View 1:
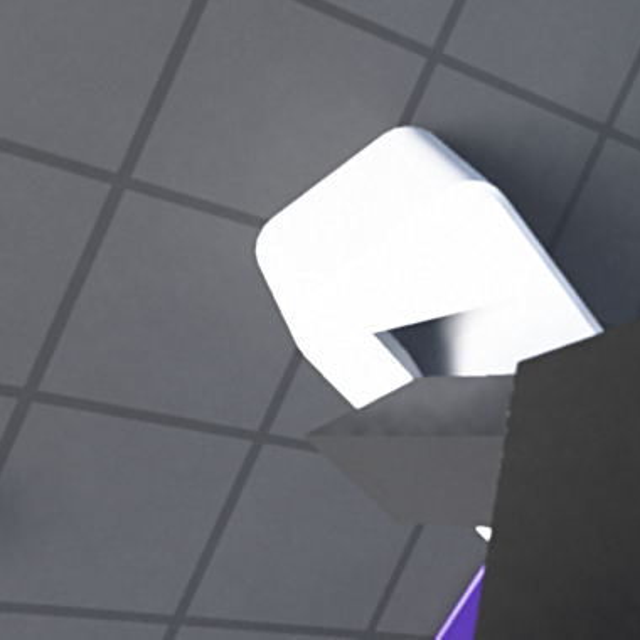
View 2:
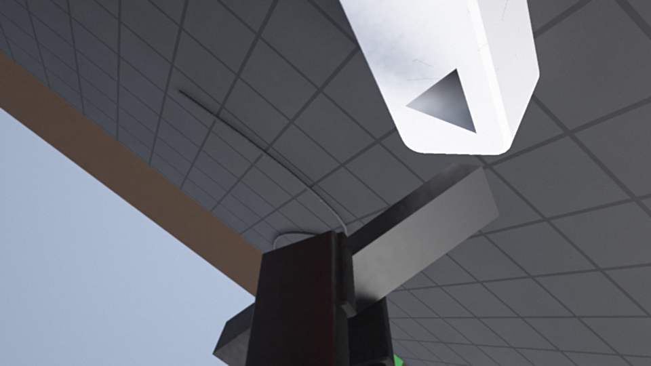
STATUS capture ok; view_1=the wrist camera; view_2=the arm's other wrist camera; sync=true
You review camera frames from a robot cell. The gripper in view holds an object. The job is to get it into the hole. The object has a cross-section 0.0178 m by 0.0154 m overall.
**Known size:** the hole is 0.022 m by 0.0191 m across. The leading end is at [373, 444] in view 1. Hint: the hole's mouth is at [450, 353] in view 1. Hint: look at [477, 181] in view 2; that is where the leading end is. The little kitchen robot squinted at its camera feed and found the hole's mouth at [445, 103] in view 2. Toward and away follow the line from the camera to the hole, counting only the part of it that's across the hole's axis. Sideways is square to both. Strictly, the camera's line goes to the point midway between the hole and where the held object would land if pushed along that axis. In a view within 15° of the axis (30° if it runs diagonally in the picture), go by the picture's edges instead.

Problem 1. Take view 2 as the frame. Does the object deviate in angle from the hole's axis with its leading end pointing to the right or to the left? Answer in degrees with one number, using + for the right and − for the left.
27

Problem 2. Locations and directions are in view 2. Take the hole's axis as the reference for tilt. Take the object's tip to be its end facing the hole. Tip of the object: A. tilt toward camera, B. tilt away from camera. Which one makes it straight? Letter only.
B

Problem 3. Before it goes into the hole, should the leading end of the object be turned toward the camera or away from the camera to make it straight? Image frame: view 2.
away

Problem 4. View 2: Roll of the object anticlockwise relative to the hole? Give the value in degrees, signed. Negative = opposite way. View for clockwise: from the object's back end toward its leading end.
0

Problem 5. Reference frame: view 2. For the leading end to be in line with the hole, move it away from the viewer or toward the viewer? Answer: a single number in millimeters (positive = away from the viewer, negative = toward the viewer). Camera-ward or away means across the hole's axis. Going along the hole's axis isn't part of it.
-0.5
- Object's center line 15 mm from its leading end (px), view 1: [460, 445]
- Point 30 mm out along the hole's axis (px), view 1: [528, 458]
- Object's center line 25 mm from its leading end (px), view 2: [393, 240]
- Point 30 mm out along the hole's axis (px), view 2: [400, 182]
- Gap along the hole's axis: 19.5 mm
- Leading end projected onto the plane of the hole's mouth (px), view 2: [500, 128]
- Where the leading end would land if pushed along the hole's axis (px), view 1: [336, 373]

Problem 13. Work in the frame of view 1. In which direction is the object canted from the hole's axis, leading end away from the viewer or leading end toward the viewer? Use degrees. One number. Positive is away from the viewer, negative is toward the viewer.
8

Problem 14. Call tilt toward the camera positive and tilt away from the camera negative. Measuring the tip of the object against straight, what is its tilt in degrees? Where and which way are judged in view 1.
-8°
